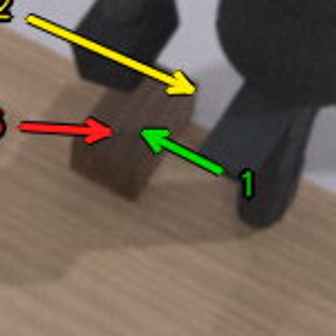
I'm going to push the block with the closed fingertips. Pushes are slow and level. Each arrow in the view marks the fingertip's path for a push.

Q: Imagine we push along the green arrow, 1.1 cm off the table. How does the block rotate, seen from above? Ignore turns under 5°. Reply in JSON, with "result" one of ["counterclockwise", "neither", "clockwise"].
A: {"result": "neither"}
